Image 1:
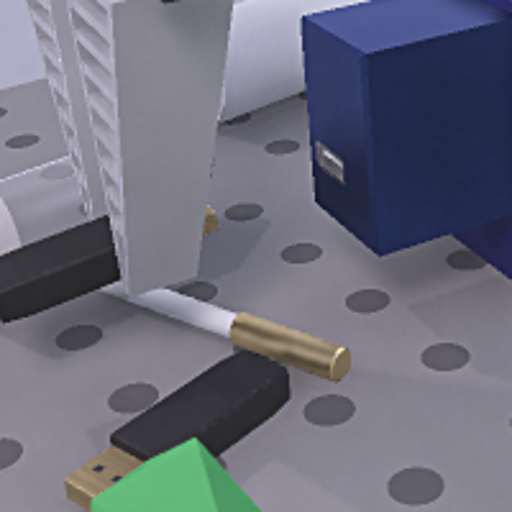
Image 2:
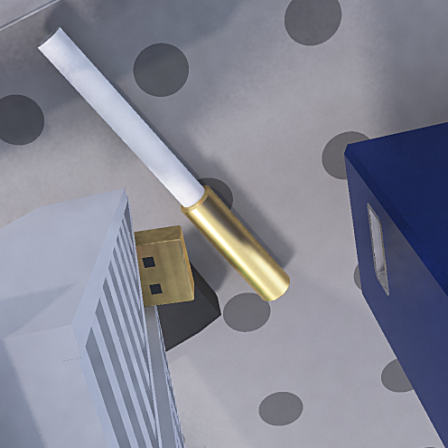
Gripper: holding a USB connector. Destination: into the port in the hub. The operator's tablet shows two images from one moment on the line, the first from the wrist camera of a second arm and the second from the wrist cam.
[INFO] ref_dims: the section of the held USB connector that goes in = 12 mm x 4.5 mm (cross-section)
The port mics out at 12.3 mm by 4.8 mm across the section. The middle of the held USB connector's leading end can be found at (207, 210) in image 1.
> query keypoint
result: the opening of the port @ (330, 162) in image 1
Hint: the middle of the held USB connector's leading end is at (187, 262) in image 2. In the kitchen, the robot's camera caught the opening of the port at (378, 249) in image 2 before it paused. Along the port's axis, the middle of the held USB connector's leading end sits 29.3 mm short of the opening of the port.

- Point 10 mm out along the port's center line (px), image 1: (290, 174)
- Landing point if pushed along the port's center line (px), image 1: (327, 176)
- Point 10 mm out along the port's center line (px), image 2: (314, 262)
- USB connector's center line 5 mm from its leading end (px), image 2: (157, 267)
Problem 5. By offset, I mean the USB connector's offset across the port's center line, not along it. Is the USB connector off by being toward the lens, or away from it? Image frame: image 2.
Away from the lens, 2 mm.
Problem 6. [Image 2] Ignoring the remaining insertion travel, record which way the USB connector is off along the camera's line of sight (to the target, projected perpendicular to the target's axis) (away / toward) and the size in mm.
Away, 2 mm
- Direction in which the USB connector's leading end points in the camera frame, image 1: [0.87, -0.30, 0.39]
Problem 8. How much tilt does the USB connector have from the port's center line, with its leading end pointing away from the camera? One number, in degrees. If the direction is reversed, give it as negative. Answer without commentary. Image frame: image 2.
-5
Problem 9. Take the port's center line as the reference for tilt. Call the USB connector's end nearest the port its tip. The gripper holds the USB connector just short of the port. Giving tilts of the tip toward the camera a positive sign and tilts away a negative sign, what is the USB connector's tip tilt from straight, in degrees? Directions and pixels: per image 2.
+5°
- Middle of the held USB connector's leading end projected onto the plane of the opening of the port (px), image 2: (368, 224)
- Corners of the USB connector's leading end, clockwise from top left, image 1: (195, 190), (215, 212), (219, 230), (199, 208)
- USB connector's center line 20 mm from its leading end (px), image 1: (120, 244)
